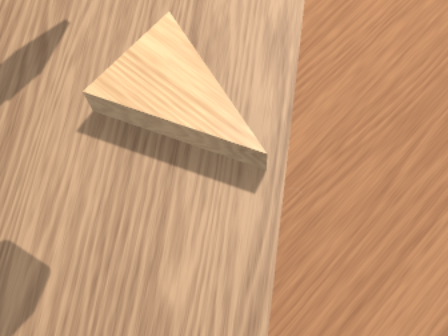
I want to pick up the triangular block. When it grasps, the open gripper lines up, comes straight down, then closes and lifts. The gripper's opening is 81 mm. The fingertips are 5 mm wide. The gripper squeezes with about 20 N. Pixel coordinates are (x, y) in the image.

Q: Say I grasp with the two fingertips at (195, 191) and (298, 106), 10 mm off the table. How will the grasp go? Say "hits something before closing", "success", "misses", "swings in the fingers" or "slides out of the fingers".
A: success
